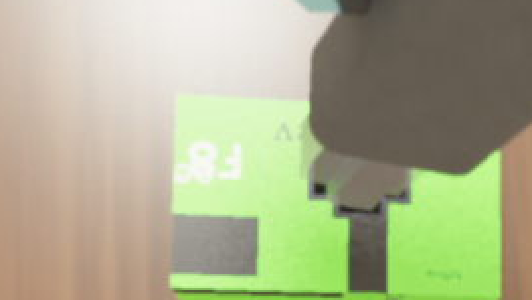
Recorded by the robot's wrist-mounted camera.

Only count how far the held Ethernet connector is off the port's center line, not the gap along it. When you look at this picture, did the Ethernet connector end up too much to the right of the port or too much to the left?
left
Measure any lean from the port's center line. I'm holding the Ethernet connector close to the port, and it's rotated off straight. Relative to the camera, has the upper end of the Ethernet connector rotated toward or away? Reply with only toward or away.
away
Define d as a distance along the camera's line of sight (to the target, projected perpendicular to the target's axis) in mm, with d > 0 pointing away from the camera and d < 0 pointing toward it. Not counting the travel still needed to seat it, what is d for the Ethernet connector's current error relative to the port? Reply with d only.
-5.0
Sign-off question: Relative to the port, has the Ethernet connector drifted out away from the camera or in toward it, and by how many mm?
In toward the camera, 5.0 mm
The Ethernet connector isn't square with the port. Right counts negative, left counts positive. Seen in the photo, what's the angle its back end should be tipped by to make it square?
16°
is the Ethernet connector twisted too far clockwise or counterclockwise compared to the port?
clockwise
